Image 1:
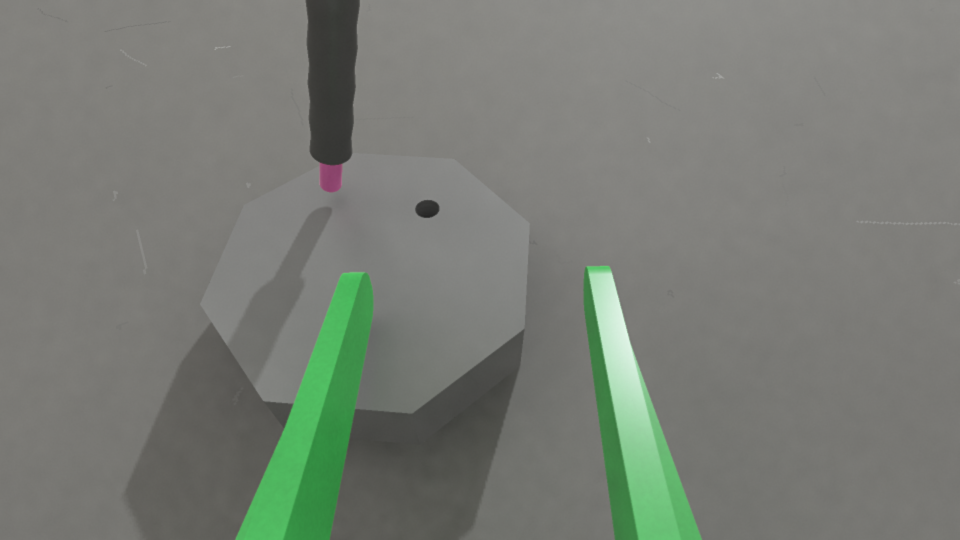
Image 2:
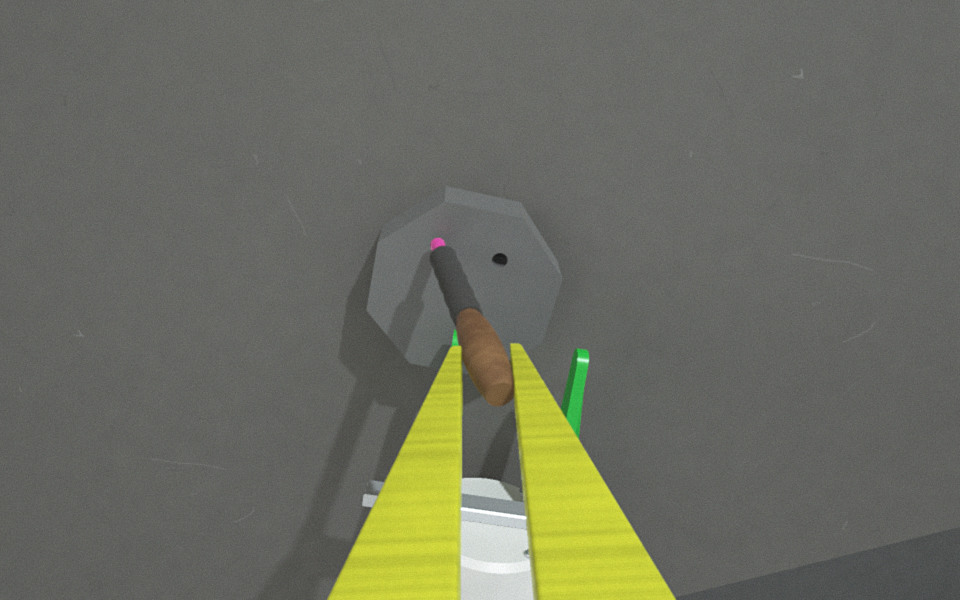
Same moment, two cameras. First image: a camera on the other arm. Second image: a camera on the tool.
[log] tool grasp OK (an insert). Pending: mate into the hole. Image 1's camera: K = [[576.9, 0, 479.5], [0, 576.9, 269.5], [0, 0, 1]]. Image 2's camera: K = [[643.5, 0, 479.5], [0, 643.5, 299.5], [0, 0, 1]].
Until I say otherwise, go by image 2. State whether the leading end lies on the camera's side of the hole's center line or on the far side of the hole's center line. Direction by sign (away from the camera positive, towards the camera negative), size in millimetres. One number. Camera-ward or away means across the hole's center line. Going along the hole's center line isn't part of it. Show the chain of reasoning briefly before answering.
Image 2: leading end at (437, 244), hole at (499, 260)
Image 1: leading end at (330, 184), hole at (427, 208)
Let g be the gap along the axis, d the offset away from image 2's camera, and s the offset to the right in image 2
s ≈ -24.1 mm
In image 2 it looks -8.6 mm out along the axis: 0.42 g + 0.9 d + 0.1 s = -8.6
In image 1 it looks 8.7 mm out along the axis: 0.67 g - 0.74 d = 8.7
Solving: g = 3.6 mm, d = -8.5 mm
Answer: -8.5
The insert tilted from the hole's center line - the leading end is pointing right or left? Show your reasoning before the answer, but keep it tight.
Leading end at (437, 244)
50 mm back along its center line: (465, 310)
If it were straight, that would be at (430, 307)
The difference has a component of 34.2 px right
At about 3.2 px/mm, that's 34.2 / 3.2 = 10.7 mm
Its back end leans asin(10.7 / 50) = 12° that way, so its leading end points left
Answer: Left
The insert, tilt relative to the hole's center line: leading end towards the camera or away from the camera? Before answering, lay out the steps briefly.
Leading end at (437, 244)
50 mm back along its center line: (465, 310)
If it were straight, that would be at (430, 307)
The difference has a component of 4.4 px away from the camera
At about 2.79 px/mm, that's 4.4 / 2.79 = 1.6 mm
Its back end leans asin(1.6 / 50) = 2° that way, so its leading end points towards the camera
Answer: Towards
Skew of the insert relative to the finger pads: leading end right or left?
Left
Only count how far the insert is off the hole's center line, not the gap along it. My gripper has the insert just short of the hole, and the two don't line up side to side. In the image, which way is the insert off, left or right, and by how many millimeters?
Left, 24.1 mm
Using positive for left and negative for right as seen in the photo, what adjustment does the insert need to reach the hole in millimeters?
-24.1 mm
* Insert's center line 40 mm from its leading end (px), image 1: (332, 49)
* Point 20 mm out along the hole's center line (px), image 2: (502, 283)
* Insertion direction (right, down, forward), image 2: [-0.02, -0.47, 0.88]
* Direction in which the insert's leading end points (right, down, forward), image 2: [-0.23, -0.49, 0.84]
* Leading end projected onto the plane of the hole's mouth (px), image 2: (437, 240)
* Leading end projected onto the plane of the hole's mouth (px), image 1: (333, 194)
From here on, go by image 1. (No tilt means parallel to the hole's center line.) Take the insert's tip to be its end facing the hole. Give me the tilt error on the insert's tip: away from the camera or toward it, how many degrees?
Away from the camera, 3°
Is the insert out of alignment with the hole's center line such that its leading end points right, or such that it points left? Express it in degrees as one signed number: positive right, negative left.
-12
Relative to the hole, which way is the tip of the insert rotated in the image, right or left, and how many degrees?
Left, 12 degrees
